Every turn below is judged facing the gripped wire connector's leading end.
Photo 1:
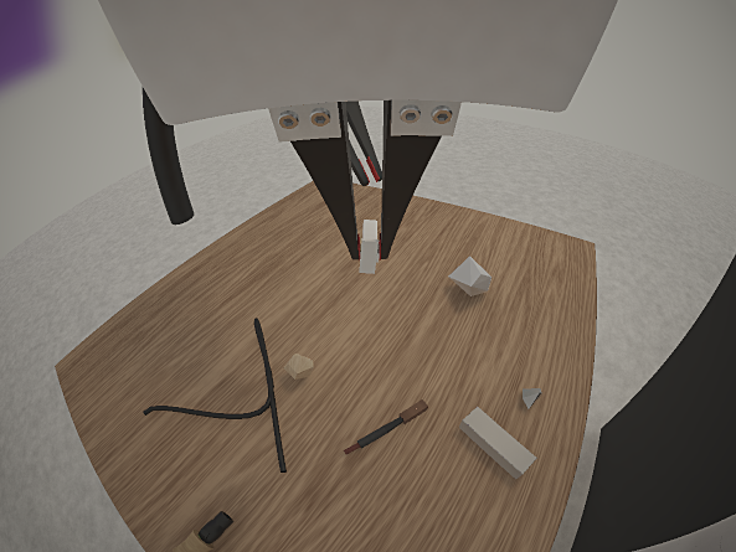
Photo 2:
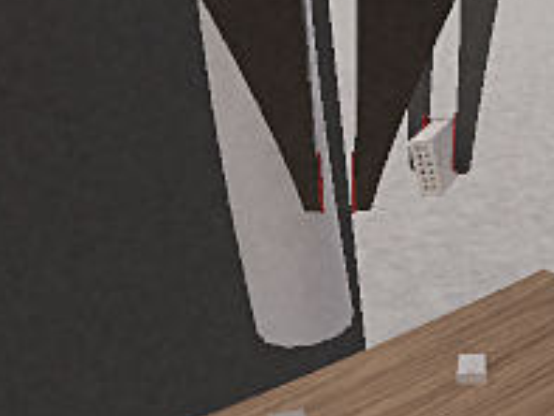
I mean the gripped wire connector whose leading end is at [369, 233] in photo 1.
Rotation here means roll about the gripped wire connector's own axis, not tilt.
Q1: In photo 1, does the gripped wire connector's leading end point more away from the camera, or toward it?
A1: away

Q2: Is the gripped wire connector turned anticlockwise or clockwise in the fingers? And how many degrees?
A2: 6.3° anticlockwise
